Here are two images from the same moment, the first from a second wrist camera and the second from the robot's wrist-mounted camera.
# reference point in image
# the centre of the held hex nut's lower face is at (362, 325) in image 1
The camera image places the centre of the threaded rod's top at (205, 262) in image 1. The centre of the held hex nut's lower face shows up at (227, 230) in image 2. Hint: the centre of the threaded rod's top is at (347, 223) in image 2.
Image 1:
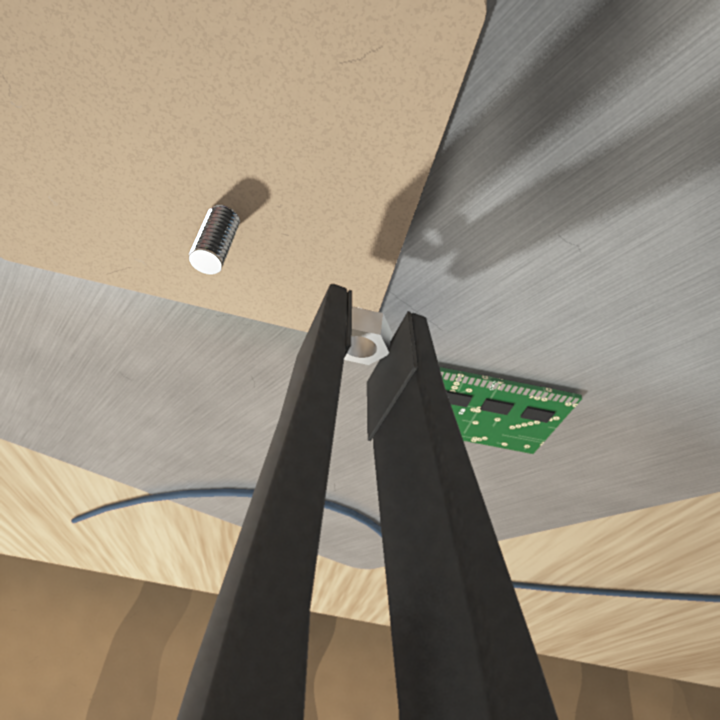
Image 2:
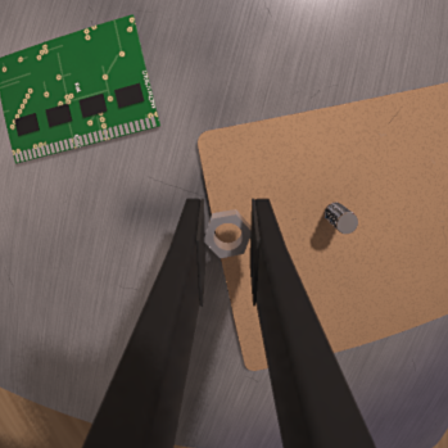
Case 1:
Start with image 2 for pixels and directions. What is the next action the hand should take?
Shift the held hex nut 39.5 mm right. Then guide it straight on.
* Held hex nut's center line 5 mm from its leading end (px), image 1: (360, 341)
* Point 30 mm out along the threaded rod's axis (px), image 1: (161, 369)
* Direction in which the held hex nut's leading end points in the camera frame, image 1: [0.12, -0.81, 0.57]
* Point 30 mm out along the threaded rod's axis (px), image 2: (383, 253)
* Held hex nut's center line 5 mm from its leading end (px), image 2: (227, 234)
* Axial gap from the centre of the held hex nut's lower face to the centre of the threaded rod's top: 1.2 mm
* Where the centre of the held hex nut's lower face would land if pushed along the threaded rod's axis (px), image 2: (227, 229)
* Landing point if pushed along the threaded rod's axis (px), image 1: (363, 321)
